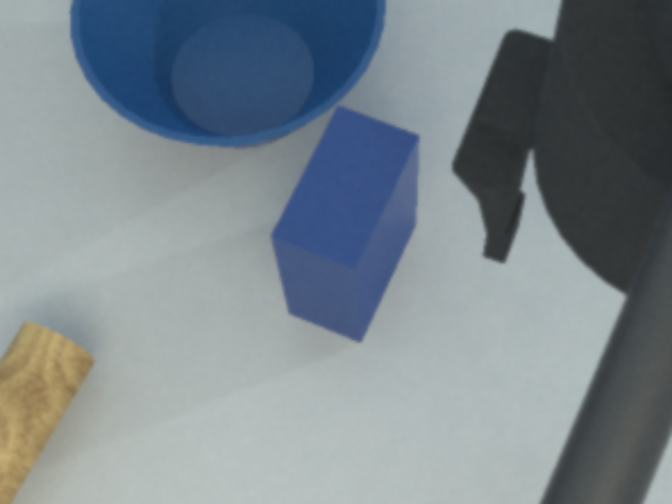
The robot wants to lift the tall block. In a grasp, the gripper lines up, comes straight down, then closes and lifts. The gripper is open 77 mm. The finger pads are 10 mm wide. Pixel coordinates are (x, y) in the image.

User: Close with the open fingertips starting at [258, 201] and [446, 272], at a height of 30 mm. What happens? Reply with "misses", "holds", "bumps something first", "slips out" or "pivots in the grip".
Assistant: holds
